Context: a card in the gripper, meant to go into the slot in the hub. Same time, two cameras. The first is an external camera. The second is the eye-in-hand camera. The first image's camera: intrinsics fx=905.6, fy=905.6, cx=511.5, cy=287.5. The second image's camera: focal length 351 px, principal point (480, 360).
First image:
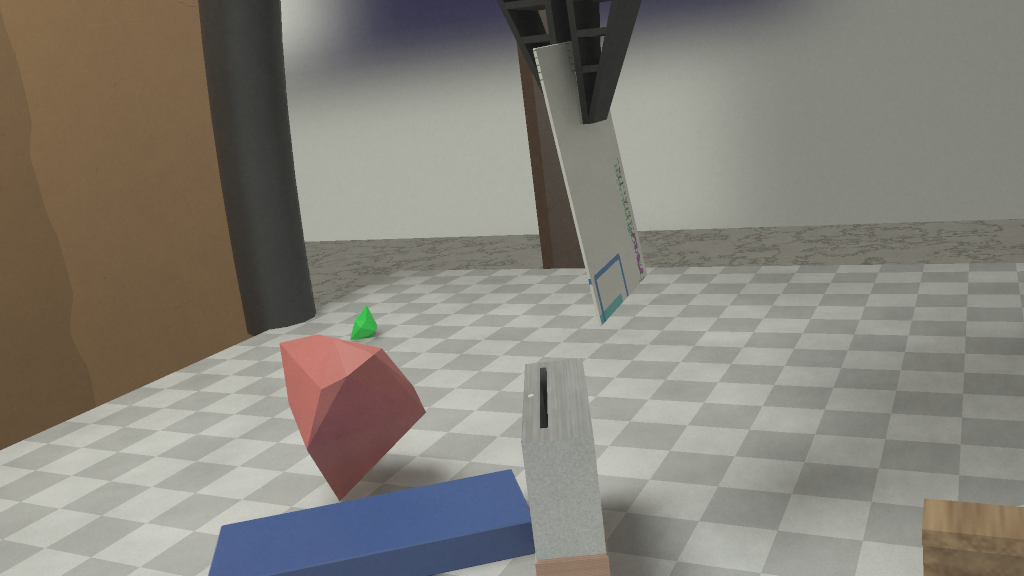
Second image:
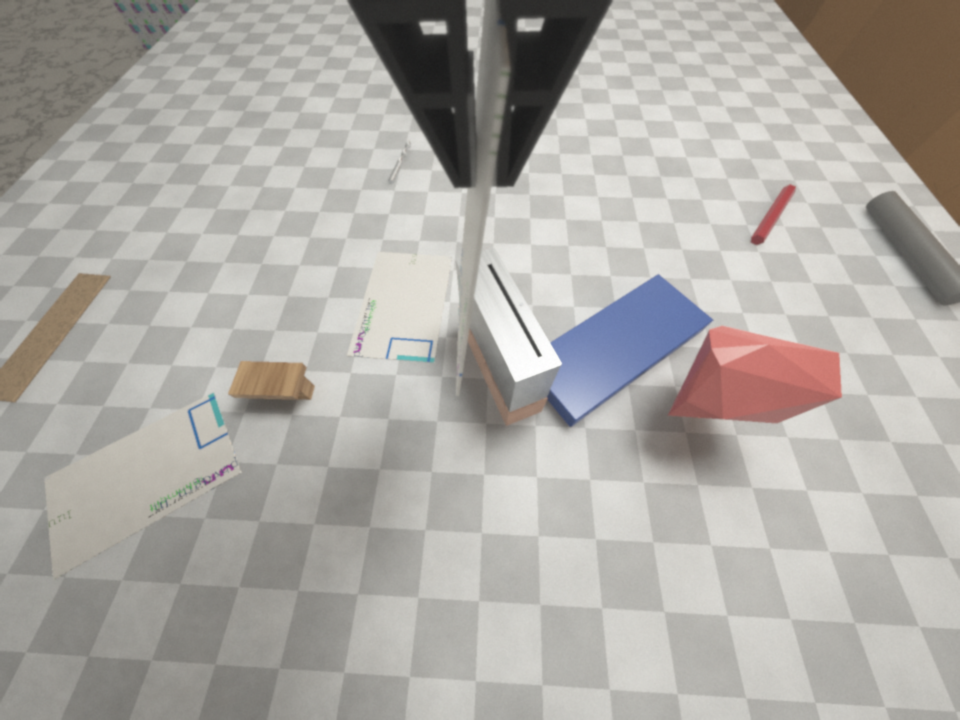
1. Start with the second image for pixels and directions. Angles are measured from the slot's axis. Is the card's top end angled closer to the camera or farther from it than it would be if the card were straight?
It's angled farther from the camera.

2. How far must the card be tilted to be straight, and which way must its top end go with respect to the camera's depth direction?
3 degrees, top end toward the camera

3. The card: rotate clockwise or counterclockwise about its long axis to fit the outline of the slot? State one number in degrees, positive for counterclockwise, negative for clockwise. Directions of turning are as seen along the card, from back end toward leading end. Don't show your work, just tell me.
22

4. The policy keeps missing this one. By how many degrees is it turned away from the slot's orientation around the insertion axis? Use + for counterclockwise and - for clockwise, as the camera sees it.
-22°

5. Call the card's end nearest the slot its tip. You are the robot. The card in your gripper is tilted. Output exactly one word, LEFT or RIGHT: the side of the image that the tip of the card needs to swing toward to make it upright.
RIGHT

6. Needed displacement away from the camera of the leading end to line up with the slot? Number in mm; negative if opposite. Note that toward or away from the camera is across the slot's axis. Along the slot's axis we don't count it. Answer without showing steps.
27.4

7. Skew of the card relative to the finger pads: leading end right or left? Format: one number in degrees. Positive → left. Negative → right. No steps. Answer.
8
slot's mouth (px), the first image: (543, 395)
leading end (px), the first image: (625, 299)
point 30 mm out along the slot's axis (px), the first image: (532, 307)
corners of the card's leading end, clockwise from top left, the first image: (643, 276), (646, 276), (603, 324), (600, 324)
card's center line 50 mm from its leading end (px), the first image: (591, 153)
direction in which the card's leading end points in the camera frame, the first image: [0.25, 0.94, 0.22]
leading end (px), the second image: (459, 326)
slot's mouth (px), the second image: (512, 307)
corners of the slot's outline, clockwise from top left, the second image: (486, 264), (491, 263), (543, 356), (537, 358)
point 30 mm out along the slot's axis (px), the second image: (519, 259)
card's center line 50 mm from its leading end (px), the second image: (473, 202)
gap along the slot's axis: 24.9 mm
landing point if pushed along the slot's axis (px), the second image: (462, 359)
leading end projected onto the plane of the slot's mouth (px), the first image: (631, 369)

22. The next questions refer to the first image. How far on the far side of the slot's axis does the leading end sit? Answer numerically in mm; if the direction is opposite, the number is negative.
16.7

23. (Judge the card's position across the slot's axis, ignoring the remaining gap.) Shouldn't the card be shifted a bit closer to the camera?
Yes

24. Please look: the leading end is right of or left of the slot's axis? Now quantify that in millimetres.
right, 30.3 mm

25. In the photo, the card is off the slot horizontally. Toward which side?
The right side
